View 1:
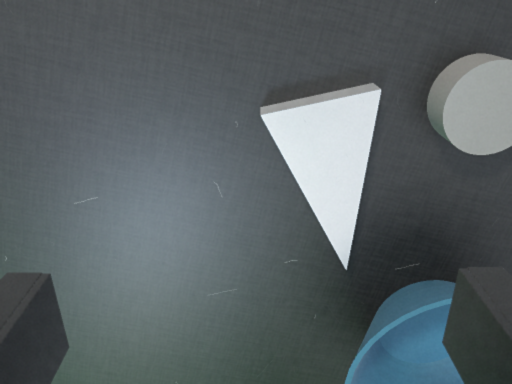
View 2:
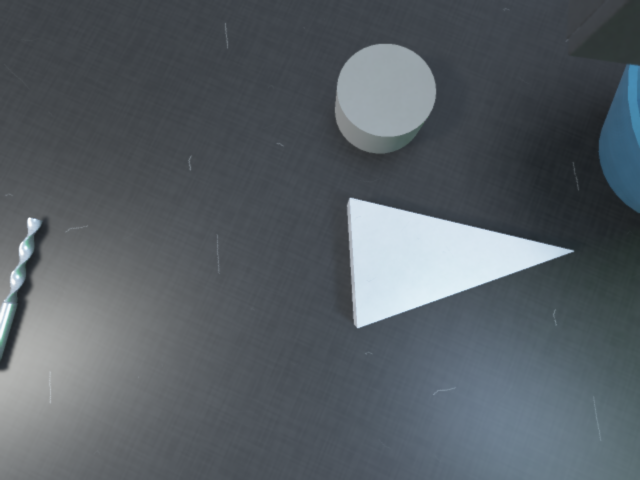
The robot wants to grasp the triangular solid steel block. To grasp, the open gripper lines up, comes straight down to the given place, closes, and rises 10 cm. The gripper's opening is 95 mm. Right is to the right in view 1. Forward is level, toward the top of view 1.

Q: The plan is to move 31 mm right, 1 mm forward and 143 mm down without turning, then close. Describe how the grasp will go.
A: It's held firmly, and lifts cleanly.
